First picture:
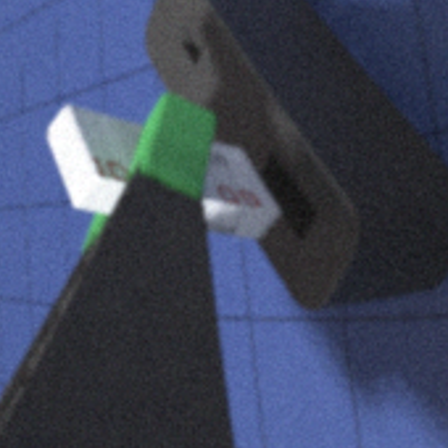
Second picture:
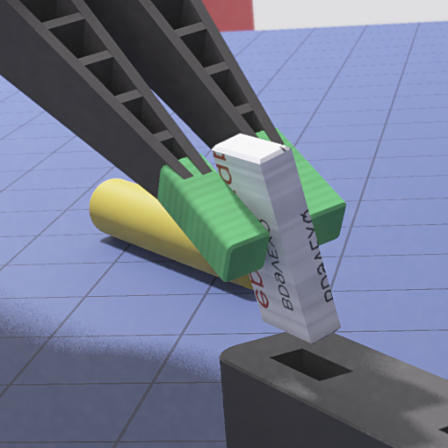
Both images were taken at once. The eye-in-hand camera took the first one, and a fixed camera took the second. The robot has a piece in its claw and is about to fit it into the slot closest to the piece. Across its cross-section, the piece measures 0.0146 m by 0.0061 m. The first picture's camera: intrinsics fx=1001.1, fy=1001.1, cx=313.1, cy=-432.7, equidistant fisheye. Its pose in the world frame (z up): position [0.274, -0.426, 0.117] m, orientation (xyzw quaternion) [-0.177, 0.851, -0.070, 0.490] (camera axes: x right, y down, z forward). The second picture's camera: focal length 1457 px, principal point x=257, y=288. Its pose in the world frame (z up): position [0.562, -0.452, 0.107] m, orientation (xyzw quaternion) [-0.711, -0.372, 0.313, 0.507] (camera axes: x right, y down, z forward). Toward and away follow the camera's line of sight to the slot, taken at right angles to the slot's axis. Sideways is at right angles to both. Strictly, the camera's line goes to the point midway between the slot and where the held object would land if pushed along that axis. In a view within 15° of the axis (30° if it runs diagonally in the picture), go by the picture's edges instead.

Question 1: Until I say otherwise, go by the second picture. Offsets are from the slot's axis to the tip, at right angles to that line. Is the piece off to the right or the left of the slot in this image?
The left
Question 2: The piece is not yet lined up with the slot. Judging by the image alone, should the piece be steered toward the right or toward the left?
Toward the right
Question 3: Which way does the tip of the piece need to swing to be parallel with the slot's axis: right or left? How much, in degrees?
11 deg left
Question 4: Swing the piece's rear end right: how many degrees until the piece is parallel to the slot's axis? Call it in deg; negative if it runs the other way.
11
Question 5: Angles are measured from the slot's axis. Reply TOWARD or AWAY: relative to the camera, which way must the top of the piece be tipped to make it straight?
AWAY
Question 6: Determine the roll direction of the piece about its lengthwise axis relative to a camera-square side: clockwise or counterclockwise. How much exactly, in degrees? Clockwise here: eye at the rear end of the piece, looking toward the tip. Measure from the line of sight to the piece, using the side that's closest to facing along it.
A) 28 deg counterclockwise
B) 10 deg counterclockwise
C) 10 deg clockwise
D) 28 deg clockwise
A
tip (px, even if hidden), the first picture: x=252, y=193
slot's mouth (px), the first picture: x=286, y=195
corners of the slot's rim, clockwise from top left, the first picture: x=272, y=148, x=317, y=213, x=300, y=243, x=257, y=178
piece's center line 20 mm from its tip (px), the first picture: x=146, y=172
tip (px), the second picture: x=302, y=327
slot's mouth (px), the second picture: x=310, y=364
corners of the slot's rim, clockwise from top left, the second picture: x=268, y=357, x=302, y=348, x=353, y=371, x=319, y=381
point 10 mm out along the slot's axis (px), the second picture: x=307, y=307
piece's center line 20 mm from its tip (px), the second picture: x=271, y=219
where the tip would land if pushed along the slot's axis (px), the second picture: x=304, y=365
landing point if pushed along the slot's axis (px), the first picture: x=289, y=191
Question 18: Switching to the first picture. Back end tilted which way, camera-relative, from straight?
Toward the camera.
